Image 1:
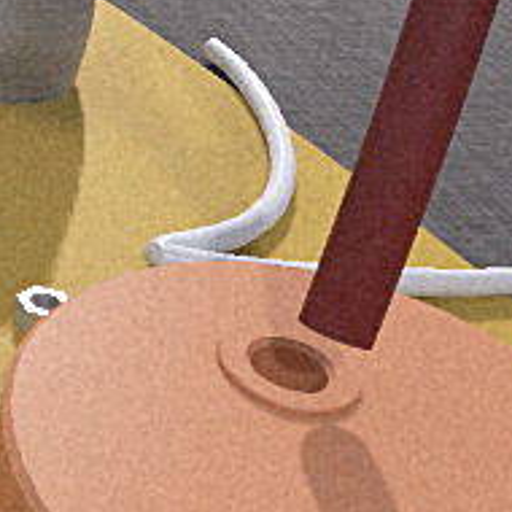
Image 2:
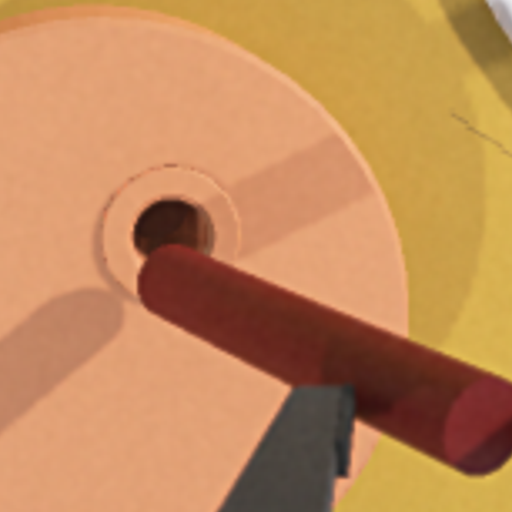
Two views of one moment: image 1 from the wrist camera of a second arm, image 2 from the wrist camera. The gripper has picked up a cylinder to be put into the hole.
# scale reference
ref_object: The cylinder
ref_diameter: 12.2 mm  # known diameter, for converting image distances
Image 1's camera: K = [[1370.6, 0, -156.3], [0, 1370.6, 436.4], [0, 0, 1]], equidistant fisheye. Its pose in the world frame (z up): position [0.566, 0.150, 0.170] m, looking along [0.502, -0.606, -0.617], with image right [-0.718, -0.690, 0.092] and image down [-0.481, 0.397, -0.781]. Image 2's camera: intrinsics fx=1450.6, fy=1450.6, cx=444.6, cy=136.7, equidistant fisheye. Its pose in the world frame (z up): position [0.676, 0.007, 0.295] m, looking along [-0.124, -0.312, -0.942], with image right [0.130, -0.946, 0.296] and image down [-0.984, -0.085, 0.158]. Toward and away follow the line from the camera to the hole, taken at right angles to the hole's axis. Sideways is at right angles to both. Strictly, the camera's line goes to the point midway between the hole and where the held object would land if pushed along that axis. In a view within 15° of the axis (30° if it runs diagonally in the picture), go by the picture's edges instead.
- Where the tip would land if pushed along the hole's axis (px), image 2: (164, 267)
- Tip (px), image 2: (171, 281)
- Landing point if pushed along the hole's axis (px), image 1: (318, 381)
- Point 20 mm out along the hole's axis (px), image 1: (327, 253)
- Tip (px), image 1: (335, 333)
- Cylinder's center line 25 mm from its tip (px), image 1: (394, 176)
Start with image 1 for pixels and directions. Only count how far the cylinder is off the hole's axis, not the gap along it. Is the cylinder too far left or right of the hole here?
right
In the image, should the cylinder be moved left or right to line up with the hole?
Left
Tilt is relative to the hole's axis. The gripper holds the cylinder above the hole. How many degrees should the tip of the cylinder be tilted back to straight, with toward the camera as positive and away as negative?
-19°
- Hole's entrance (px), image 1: (291, 363)
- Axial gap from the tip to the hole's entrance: 8.9 mm
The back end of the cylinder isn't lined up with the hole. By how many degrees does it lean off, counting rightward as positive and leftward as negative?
+3°
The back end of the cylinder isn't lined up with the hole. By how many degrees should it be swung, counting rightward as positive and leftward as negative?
-3°
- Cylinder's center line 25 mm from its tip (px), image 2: (245, 316)
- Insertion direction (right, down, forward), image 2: [-0.30, -0.16, 0.94]
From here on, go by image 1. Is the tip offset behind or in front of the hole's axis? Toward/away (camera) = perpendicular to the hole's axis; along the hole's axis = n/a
In front
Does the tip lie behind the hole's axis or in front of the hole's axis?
In front
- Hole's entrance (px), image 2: (171, 237)
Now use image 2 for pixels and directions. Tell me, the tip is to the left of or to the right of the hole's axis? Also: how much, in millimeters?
3.2 mm left
